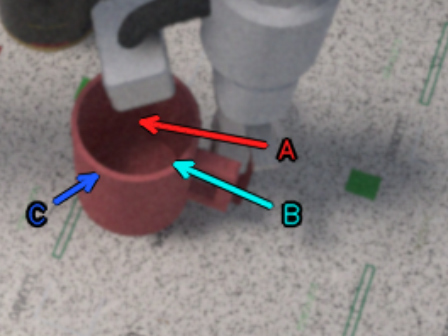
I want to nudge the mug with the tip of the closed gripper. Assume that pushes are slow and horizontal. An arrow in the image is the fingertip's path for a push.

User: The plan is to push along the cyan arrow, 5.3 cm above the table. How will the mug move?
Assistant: It slides along with almost no turn.
